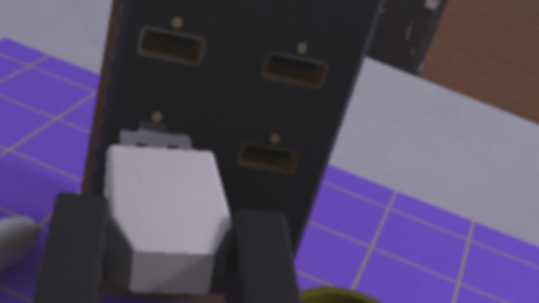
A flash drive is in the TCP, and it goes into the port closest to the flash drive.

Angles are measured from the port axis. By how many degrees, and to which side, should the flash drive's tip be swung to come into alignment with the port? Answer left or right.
3.9 degrees, right
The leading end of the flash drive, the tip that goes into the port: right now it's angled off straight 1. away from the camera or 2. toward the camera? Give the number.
1
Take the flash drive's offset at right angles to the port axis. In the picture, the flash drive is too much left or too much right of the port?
Too much left
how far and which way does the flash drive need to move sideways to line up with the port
3 mm right
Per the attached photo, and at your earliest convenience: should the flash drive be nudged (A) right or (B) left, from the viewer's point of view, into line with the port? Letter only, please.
A
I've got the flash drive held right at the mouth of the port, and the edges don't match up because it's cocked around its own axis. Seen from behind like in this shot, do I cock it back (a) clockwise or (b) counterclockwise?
a
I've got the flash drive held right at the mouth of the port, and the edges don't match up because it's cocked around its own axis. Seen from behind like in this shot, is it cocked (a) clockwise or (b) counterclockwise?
b
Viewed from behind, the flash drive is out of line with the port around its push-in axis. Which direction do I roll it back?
Clockwise
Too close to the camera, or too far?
Too far.
